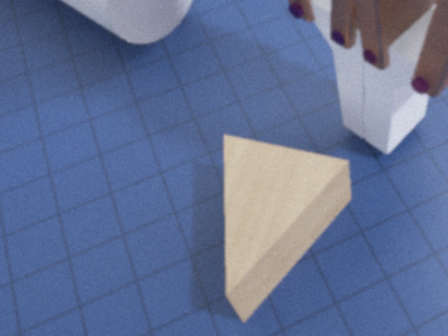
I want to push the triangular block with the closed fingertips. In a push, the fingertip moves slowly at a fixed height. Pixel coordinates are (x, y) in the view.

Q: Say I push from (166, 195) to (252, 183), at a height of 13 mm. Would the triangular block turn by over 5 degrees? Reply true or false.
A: true
